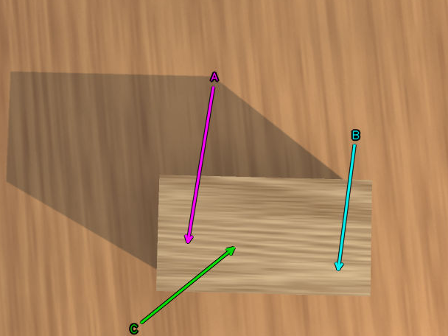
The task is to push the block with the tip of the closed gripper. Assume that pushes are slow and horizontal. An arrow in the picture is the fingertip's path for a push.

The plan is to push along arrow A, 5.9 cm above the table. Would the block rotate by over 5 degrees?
Yes.

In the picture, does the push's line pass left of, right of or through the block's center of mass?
Left of it

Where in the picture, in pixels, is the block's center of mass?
(260, 231)

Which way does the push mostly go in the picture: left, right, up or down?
down

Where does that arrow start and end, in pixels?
From (213, 87) to (187, 242)
